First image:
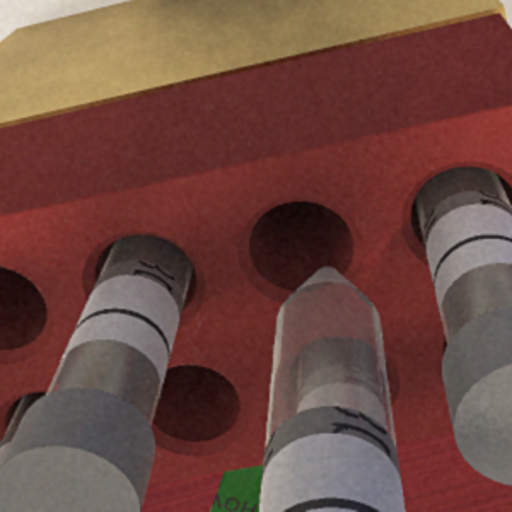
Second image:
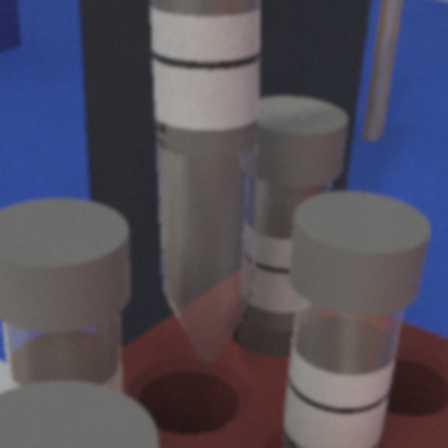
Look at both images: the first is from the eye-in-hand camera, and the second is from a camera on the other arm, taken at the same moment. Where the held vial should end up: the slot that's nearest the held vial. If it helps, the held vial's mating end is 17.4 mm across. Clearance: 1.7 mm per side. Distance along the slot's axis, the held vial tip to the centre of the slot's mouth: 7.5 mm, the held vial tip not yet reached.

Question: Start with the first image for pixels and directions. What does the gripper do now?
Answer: Tilt the held vial's back end 4 degrees away from the camera, pivoting on its leading end. Move the held vial 5 mm left. Then slide it straight in.
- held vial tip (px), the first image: [327, 277]
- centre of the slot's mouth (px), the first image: [301, 253]
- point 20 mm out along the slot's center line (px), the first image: [298, 320]
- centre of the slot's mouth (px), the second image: [189, 394]
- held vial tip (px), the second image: [209, 355]
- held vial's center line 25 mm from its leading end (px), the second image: [208, 242]
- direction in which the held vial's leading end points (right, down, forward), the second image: [-0.02, 0.85, 0.52]
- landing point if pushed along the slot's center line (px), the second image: [208, 384]
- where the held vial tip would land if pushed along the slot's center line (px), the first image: [327, 254]
